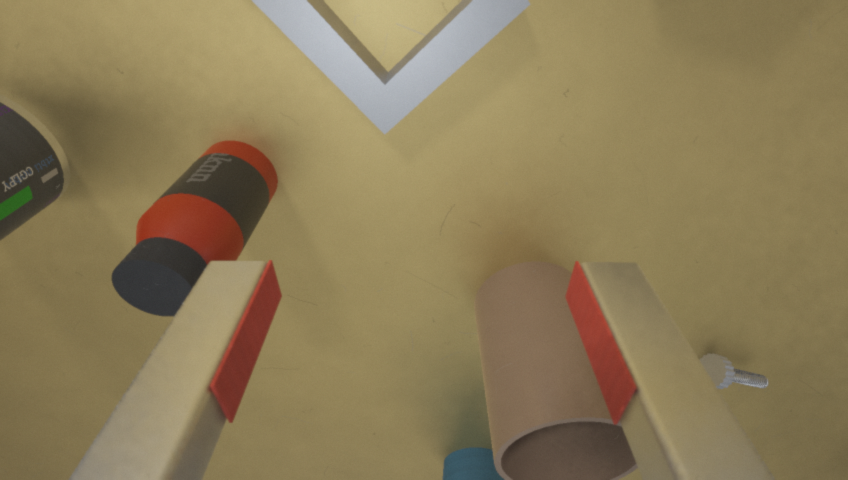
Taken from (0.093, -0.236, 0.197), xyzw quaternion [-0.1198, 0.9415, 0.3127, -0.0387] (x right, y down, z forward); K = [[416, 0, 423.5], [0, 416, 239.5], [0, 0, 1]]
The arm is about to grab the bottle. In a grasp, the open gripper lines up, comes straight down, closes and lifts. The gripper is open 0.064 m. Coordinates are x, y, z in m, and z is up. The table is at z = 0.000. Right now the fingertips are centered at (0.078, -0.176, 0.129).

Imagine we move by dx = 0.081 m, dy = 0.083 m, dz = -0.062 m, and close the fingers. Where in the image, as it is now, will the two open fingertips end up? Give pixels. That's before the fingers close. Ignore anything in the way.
(116, 286) and (266, 286)

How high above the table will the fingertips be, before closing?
0.067 m

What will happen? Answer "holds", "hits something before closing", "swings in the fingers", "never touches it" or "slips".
slips

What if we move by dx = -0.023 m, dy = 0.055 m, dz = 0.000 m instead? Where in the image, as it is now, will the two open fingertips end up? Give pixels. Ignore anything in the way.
(345, 422) and (556, 423)

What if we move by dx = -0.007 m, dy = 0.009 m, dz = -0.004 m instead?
(311, 300) and (575, 301)
